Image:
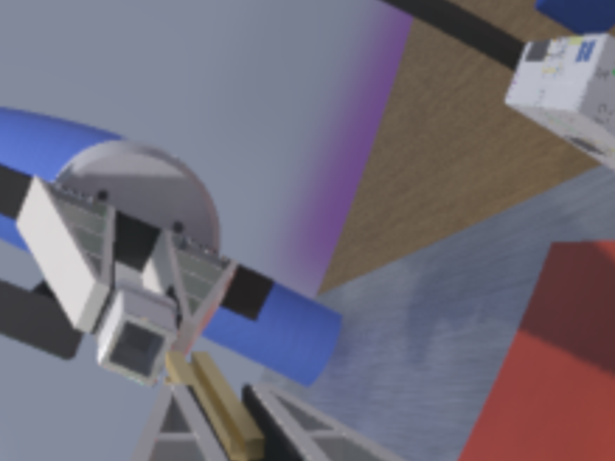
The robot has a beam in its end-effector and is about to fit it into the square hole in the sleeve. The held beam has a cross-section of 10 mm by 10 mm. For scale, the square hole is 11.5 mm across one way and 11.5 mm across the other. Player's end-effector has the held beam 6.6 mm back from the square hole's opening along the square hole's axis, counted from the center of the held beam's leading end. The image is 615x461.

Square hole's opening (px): (137, 349)
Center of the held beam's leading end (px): (185, 371)
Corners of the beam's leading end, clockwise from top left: (165, 350), (206, 350), (204, 390), (164, 391)
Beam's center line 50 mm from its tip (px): (227, 451)
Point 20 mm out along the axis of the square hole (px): (140, 377)
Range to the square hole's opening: 20.1 cm
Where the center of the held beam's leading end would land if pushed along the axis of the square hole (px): (183, 362)

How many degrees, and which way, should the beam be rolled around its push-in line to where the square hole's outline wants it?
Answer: 23° clockwise.

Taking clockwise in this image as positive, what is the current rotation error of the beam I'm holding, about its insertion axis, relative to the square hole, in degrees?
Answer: -23°

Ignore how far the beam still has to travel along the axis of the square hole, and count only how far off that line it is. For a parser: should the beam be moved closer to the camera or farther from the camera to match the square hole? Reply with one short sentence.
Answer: It should be moved closer to the camera.

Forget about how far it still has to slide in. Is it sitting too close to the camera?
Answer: No

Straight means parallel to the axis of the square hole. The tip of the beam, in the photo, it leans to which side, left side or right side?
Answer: left

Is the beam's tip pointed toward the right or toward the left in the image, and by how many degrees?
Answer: Toward the left, 5°

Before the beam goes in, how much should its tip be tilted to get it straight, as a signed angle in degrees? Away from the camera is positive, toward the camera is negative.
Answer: -2°

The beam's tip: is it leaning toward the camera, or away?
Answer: away
